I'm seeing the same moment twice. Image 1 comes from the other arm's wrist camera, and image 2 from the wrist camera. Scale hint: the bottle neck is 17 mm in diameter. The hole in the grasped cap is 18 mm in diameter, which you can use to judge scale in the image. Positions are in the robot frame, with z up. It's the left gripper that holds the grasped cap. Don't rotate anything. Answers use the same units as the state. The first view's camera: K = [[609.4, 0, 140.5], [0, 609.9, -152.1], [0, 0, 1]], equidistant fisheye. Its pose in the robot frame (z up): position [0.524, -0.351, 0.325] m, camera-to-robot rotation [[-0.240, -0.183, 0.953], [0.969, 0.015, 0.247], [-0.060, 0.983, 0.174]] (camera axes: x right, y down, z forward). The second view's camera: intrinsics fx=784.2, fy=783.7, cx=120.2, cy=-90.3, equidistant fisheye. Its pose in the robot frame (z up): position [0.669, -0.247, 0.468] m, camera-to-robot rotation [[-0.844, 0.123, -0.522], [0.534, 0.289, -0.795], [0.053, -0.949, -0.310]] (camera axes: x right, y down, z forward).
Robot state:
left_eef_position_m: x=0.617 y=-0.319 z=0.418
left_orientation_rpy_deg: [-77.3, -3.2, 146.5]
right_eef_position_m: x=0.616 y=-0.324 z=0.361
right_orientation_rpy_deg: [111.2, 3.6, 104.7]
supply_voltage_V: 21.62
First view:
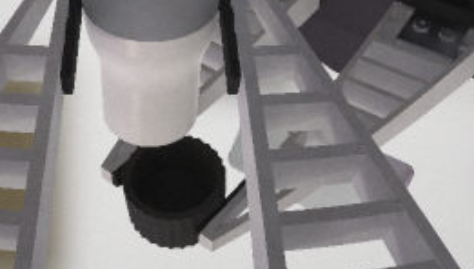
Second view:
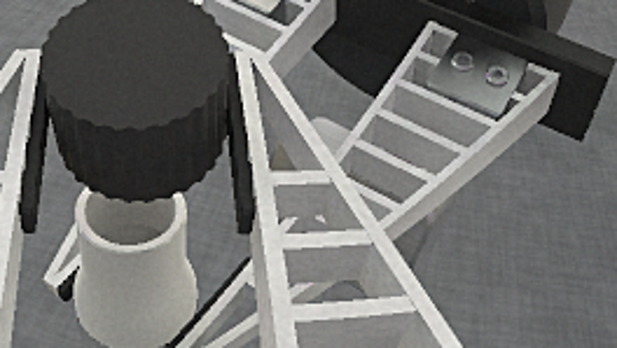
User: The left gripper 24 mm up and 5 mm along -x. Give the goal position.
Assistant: x=0.612 y=-0.319 z=0.442
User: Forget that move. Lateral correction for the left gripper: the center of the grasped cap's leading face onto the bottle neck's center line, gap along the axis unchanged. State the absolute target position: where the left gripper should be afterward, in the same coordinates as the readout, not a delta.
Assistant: x=0.616 y=-0.324 z=0.419
